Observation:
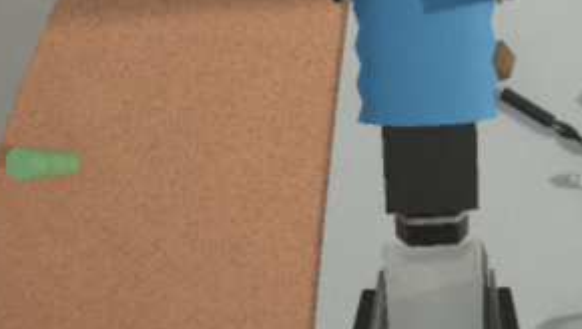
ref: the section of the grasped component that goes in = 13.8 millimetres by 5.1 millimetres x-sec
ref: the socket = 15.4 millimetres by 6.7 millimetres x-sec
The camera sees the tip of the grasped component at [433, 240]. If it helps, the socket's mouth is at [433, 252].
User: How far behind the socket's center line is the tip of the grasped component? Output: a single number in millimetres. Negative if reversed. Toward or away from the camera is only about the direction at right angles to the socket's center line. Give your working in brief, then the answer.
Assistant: Tip at [433, 240], socket at [433, 252]
Gap along the axis ≈ 2.1 mm
Pushed straight in, it lands at [433, 250]
Its miss has a component of 1.6 px away from the viewer
Scale that way ≈ 2.26 px/mm
Offset = 1.6 / 2.26 = 0.7 mm
=> 0.7

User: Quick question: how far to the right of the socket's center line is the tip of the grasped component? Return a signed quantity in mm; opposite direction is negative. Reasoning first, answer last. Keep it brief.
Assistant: Tip at [433, 240], socket at [433, 252]
Gap along the axis ≈ 2.1 mm
Pushed straight in, it lands at [433, 250]
Its miss has a component of 0.3 px to the left
Scale that way ≈ 5.43 px/mm
Offset = 0.3 / 5.43 = 0.1 mm
=> -0.1

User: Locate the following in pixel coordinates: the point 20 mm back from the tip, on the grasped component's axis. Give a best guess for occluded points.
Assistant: [429, 141]
